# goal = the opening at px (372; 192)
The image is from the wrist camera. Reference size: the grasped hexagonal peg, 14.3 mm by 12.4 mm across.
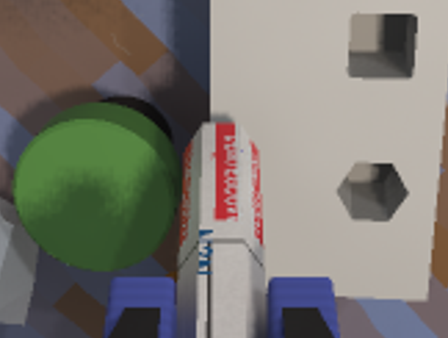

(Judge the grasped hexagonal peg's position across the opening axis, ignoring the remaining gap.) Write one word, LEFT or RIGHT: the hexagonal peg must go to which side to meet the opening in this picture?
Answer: RIGHT
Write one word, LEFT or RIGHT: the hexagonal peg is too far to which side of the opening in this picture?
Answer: LEFT
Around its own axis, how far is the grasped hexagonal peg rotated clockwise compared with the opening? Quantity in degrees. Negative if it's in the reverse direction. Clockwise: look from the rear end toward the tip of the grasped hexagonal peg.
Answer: 1
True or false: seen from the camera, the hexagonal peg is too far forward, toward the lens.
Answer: True
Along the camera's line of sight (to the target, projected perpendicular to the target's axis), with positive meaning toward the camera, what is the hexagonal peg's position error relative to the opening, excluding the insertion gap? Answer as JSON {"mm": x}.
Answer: {"mm": 10.4}
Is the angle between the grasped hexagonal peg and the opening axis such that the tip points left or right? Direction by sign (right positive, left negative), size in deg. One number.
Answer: -6
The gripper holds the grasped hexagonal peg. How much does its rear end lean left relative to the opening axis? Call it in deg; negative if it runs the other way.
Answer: -6
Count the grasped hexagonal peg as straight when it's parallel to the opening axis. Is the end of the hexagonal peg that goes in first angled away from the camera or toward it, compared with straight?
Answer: toward
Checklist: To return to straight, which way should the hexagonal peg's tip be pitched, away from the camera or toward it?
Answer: The tip should be pitched 14° away from the camera.
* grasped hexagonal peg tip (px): [221, 150]
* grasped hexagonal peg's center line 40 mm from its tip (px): [221, 290]
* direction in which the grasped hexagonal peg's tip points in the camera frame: [0.00, -0.60, 0.80]
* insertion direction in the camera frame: [0.10, -0.39, 0.92]
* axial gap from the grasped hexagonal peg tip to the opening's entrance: 9.7 mm
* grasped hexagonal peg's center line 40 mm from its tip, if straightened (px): [195, 239]
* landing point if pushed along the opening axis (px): [226, 133]
